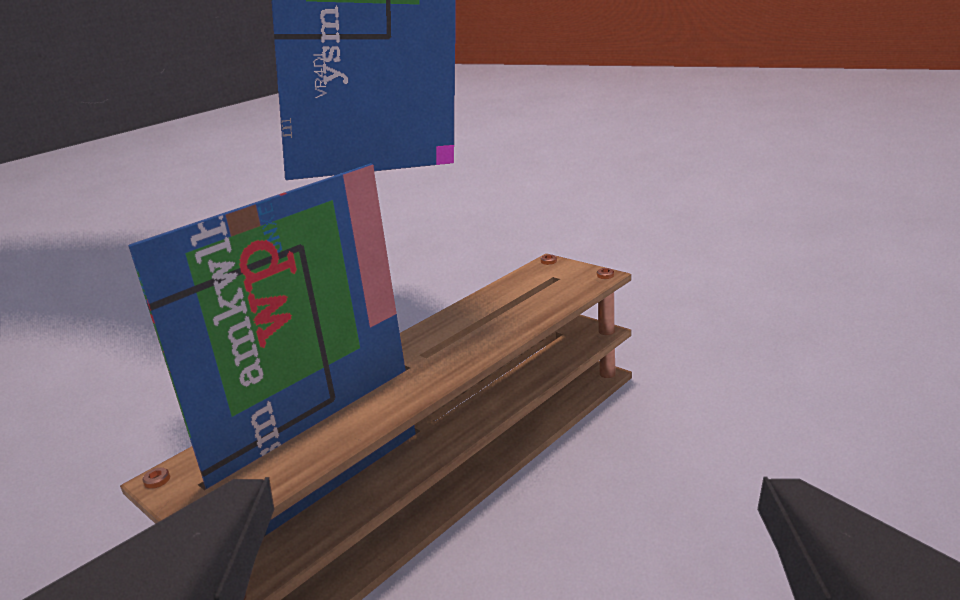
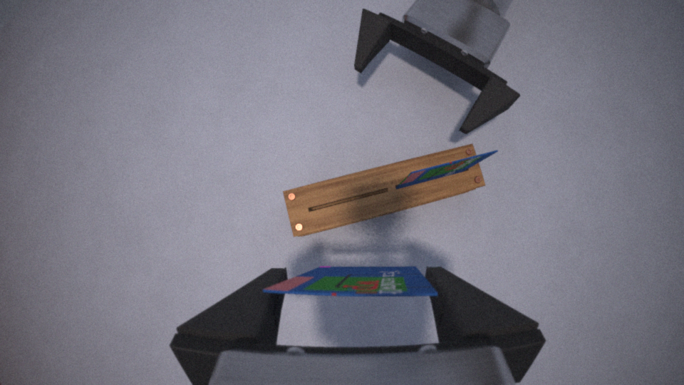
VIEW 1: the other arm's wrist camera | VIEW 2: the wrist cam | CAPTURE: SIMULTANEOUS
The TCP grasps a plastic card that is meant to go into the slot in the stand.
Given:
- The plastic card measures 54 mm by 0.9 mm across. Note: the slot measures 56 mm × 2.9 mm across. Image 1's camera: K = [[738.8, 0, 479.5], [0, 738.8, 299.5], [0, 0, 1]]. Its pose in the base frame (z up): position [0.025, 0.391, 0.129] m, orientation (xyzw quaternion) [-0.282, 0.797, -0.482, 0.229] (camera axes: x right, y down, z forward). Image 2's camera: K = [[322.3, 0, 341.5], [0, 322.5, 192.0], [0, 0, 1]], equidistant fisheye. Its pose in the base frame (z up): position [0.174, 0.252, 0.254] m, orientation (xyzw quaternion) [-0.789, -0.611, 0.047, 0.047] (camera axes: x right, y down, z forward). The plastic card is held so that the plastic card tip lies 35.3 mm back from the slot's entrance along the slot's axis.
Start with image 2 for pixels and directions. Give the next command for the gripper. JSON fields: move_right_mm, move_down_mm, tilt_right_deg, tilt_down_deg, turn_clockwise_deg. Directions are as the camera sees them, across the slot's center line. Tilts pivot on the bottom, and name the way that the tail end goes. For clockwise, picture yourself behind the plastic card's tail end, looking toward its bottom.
{"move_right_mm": -10.7, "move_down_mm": -42.3, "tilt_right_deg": 8, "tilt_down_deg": 0, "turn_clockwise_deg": -14}
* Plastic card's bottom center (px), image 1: (374, 171)
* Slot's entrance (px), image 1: (495, 314)
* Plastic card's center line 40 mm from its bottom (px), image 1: (370, 26)
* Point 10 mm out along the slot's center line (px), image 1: (492, 281)
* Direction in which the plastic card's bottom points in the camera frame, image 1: [-0.02, 0.93, 0.37]
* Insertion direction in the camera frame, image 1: [0.09, 0.90, 0.43]
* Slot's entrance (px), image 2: (348, 199)
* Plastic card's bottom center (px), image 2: (367, 267)
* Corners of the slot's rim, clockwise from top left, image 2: (307, 207), (387, 187), (388, 191), (308, 212)
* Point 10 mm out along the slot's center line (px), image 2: (348, 198)
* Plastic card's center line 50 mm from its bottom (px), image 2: (359, 279)
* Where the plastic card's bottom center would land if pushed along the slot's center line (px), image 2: (364, 262)
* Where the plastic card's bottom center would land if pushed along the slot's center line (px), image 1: (391, 280)
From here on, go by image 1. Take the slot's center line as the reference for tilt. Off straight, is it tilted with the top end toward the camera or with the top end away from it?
Top away
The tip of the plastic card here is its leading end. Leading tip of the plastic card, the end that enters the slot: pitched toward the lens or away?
Toward the lens
